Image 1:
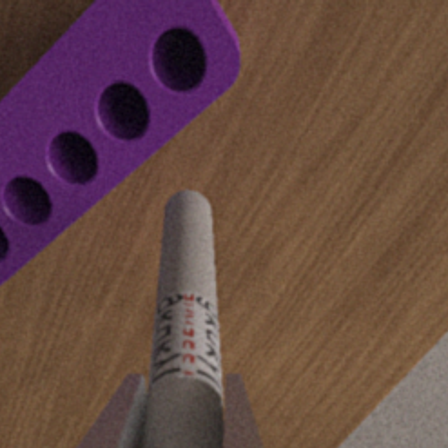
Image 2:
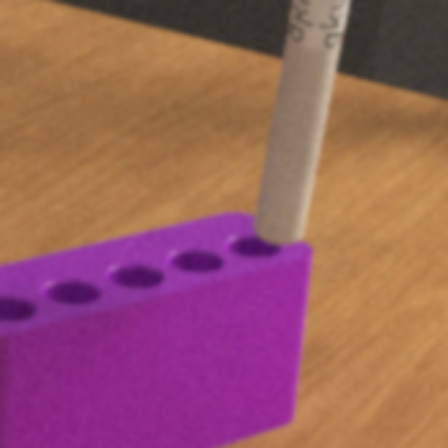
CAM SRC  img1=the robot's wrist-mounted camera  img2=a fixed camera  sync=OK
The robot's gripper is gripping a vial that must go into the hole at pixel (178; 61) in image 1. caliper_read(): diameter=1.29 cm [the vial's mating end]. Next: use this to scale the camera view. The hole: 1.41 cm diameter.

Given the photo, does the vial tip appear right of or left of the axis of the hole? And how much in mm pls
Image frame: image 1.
right, 2.0 mm
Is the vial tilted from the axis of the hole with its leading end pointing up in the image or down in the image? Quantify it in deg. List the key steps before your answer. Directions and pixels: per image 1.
Leading end at (188, 212)
50 mm back along its center line: (186, 309)
If it were straight, that would be at (171, 288)
The difference has a component of 21.2 px down in the image
At about 4.49 px/mm, that's 21.2 / 4.49 = 4.7 mm
Its tail end leans asin(4.7 / 50) = 5° that way, so its leading end points up in the image
Answer: up, 5°
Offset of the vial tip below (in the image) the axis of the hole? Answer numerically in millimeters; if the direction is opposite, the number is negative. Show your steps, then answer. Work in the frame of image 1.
Leading end at (188, 212), hole at (178, 61)
Gap along the axis ≈ 18.2 mm
Pushed straight in, it lands at (192, 193)
Its miss has a component of 132.1 px down in the image
Scale that way ≈ 3.98 px/mm
Offset = 132.1 / 3.98 = 33.2 mm
Answer: 33.2
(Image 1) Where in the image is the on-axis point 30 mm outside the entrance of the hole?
(167, 74)
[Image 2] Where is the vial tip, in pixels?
(277, 233)
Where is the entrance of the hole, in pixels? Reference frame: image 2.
(252, 246)
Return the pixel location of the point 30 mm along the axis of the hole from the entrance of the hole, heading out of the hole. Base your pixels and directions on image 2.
(263, 142)
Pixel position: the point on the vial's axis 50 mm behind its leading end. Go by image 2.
(311, 53)
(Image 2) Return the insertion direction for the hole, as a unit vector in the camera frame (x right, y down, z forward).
[-0.12, 0.90, 0.41]
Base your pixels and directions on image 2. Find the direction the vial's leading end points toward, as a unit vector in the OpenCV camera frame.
[-0.18, 0.85, 0.49]
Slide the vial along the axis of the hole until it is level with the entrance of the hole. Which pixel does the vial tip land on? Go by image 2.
(270, 298)
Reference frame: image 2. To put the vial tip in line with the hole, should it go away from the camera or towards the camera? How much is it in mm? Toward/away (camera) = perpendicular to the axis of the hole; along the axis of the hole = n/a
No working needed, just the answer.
away, 32.6 mm
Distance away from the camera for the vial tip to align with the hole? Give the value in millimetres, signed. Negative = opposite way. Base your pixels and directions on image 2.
32.6
